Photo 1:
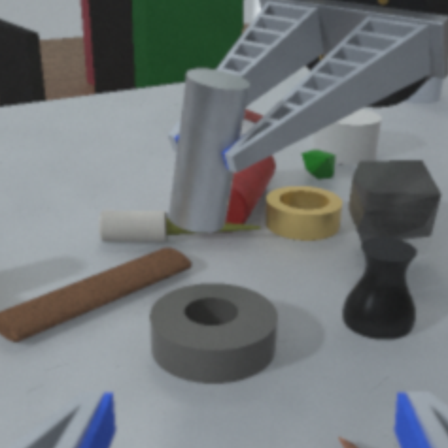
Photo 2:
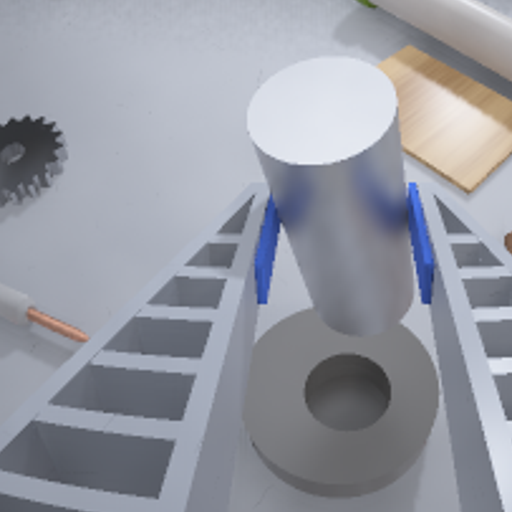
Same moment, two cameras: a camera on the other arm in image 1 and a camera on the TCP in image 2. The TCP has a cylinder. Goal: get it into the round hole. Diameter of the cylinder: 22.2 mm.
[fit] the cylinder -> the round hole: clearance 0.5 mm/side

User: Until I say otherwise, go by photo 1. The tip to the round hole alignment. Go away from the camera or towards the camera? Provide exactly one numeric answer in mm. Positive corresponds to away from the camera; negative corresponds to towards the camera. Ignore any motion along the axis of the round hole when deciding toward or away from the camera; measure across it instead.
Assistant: +2
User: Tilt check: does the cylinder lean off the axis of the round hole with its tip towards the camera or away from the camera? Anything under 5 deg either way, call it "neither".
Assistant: neither
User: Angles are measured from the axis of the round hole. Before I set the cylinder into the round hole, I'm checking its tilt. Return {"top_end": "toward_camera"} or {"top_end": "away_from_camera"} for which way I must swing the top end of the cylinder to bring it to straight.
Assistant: {"top_end": "away_from_camera"}
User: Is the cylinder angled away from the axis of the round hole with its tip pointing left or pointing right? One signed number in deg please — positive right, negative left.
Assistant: -8
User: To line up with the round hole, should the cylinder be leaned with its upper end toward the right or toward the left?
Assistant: Its upper end should be leaned toward the left.
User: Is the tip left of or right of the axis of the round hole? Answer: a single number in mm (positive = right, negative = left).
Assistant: -6
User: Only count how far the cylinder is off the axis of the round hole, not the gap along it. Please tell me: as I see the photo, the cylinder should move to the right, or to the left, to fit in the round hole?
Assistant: To the right
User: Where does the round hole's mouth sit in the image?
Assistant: (211, 311)
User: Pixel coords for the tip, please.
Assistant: (196, 218)
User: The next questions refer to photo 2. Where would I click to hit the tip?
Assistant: (362, 289)
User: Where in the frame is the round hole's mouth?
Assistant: (347, 391)
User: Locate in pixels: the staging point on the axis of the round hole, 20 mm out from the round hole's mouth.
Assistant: (348, 360)
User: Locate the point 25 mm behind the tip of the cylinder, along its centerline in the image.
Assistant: (347, 224)
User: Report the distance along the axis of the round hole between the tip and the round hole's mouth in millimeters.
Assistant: 43 mm
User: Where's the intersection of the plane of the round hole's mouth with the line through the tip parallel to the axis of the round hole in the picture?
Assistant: (359, 372)
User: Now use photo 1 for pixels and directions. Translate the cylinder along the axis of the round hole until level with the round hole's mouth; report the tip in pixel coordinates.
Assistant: (196, 313)
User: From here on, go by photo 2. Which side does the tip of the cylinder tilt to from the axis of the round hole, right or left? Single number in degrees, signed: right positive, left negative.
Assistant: +8
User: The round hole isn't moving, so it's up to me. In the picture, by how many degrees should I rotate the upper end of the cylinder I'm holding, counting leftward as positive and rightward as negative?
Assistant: -8°
